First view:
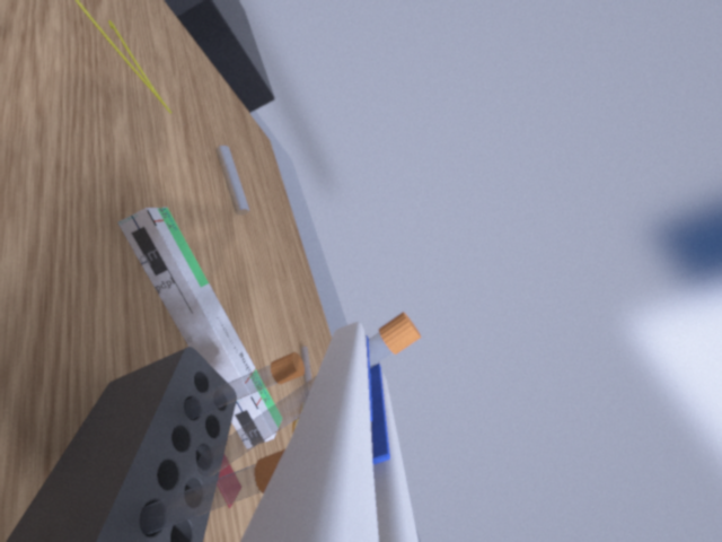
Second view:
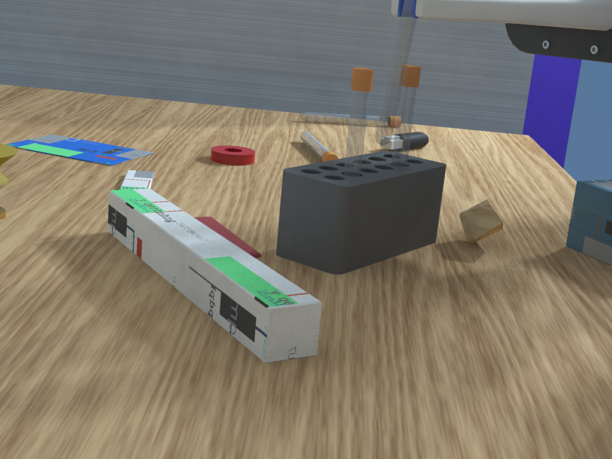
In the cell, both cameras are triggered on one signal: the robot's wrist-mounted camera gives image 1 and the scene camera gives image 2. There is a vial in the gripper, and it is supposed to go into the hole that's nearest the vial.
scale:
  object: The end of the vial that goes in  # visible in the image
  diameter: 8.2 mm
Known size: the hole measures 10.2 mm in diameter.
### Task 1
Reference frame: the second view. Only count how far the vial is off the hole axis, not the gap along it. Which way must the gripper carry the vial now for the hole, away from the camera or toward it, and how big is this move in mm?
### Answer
Toward the camera, 2 mm.
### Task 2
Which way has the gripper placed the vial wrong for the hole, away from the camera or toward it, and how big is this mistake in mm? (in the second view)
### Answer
Away from the camera, 2 mm.
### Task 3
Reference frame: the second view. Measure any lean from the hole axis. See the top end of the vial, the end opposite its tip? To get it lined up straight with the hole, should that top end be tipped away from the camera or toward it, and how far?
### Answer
Away from the camera, 11 degrees.
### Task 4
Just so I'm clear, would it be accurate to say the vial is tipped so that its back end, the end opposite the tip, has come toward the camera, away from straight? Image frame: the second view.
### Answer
Yes
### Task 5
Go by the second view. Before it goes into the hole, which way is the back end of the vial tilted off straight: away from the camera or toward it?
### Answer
The back end is tilted 11° toward the camera.
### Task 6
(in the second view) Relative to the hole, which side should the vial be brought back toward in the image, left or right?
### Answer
Right
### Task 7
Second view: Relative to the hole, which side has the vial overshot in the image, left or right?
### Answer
Left
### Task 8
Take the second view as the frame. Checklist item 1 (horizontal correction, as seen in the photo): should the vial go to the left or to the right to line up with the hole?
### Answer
Right
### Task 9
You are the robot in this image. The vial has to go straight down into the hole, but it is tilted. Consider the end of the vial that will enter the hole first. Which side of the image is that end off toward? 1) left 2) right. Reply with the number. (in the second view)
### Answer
1
